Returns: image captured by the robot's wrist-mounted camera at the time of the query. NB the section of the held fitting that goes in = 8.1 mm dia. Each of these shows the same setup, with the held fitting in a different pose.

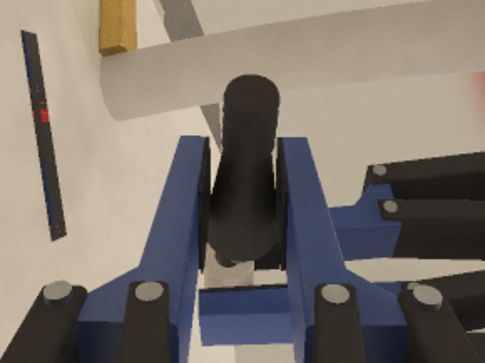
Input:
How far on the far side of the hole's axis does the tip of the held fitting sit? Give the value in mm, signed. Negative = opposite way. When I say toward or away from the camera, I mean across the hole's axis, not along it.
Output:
-2.8

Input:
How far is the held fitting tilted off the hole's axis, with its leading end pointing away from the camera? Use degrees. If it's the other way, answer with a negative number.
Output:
0

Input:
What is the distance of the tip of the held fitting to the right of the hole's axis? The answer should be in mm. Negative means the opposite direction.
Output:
3.3
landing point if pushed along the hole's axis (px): (239, 263)
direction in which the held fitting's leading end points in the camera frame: [-0.04, 0.76, 0.65]

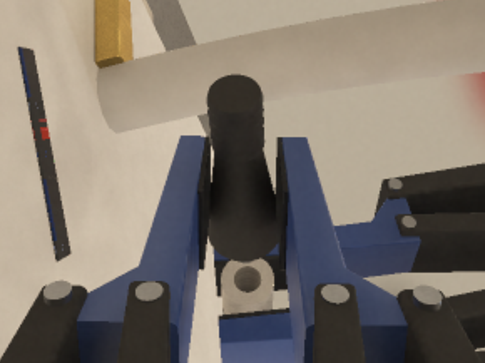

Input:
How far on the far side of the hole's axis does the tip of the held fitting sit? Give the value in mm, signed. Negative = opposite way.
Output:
4.2

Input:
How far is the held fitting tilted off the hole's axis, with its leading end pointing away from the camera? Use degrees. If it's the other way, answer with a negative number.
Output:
0

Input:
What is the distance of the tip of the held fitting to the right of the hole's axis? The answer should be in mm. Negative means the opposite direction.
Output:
-0.4
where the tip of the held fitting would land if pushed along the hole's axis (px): (246, 265)
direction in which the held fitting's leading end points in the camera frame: [0.05, 0.76, 0.65]

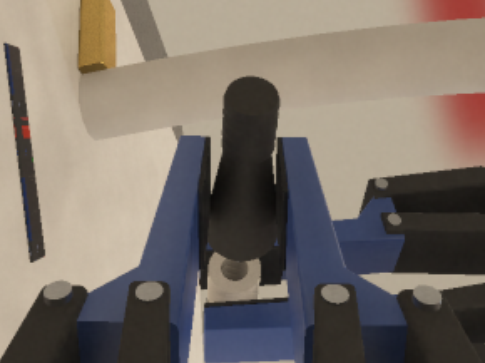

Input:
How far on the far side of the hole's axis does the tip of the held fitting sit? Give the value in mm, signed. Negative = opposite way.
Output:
2.2

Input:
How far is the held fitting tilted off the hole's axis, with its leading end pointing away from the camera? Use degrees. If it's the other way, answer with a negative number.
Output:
4

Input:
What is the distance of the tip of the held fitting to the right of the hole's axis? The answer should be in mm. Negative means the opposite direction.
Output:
0.9
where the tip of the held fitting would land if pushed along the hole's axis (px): (238, 261)
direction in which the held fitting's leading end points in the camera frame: [-0.04, 0.75, 0.67]

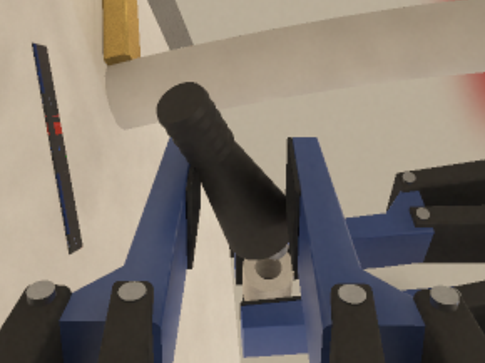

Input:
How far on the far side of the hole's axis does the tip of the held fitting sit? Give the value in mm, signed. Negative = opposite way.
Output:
-1.0

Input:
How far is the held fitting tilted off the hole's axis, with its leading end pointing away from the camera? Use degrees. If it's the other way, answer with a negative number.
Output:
3

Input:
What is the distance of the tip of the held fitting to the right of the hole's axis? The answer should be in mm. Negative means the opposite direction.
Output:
2.2
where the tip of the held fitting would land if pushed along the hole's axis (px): (275, 270)
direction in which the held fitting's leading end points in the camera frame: [0.36, 0.70, 0.62]
